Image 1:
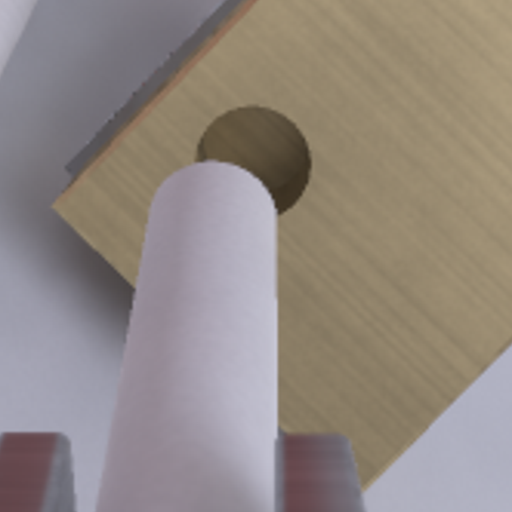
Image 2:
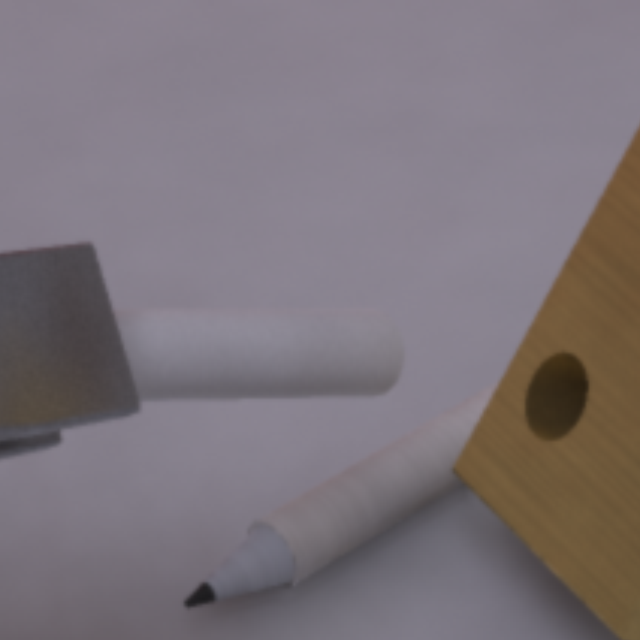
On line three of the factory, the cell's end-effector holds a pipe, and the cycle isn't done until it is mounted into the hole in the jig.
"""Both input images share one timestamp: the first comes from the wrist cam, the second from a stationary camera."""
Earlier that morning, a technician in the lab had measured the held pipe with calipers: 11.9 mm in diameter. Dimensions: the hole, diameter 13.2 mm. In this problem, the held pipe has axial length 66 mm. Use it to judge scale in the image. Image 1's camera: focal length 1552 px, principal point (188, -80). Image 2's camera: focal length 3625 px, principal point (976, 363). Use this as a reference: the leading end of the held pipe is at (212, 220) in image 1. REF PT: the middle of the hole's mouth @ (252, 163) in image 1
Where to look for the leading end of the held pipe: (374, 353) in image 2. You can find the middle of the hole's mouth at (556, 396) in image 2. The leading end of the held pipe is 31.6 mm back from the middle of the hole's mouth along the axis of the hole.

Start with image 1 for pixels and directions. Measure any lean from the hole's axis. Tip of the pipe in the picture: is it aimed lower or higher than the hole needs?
higher
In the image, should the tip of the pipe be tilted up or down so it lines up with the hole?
down
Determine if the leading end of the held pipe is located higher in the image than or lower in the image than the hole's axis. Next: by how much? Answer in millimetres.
0.0 mm
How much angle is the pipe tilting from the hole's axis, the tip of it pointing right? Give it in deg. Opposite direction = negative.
0
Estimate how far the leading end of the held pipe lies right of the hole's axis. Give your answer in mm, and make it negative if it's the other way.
-3.0
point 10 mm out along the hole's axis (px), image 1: (250, 179)
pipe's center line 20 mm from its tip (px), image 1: (203, 328)
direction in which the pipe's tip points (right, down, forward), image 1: [0.05, -0.25, 0.97]
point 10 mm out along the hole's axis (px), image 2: (504, 381)
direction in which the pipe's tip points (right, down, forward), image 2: [0.61, -0.01, 0.79]
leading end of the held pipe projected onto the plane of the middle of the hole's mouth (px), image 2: (542, 402)
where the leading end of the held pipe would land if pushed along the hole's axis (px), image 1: (226, 163)
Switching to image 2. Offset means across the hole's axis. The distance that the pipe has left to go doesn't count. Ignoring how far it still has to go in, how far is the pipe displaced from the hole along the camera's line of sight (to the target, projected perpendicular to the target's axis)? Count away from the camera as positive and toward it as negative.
+2.7 mm
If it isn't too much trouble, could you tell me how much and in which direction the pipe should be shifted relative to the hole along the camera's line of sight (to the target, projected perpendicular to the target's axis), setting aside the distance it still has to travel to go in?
2.7 mm toward the camera
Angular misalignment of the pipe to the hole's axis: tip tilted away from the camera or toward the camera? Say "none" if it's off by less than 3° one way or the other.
away
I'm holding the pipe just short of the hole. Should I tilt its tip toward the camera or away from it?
Toward the camera.
